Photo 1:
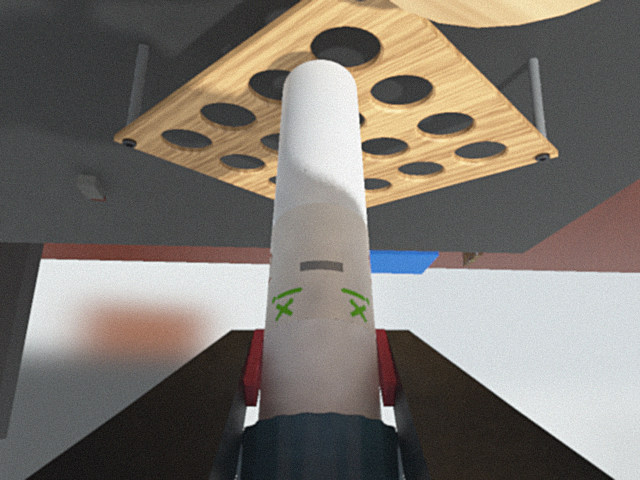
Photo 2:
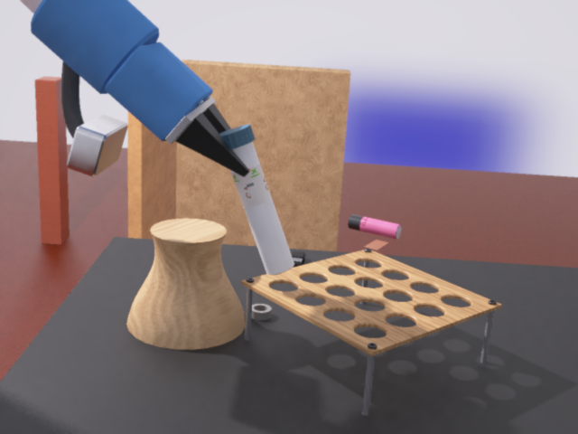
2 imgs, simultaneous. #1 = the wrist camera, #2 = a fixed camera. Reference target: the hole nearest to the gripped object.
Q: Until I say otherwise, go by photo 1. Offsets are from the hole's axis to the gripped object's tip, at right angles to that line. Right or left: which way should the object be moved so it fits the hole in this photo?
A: right

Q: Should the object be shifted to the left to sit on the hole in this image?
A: No

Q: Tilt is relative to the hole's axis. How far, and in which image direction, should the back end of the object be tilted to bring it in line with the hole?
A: 2° to the left

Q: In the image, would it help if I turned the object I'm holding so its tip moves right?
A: Yes

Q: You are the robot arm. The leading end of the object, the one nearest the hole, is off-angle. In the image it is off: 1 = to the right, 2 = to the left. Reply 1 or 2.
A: 2

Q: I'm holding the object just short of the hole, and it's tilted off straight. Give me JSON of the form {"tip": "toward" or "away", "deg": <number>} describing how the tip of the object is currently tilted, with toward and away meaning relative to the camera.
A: {"tip": "away", "deg": 22}

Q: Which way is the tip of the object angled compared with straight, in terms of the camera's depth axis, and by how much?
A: Away from the camera, 22°

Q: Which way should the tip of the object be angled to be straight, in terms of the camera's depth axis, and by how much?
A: Toward the camera, 22°

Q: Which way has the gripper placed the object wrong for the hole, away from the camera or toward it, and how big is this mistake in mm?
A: Toward the camera, 3.2 mm.
